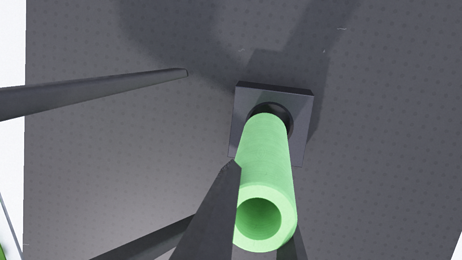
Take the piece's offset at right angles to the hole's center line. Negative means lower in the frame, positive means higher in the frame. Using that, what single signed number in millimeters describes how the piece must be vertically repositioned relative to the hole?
+3.0 mm
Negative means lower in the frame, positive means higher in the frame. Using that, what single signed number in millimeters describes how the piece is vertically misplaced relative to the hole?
-3.0 mm
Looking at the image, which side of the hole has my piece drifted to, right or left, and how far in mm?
Left, 2.7 mm
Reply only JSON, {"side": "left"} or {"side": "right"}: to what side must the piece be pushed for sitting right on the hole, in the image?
{"side": "right"}
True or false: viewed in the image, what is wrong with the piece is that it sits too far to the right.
False
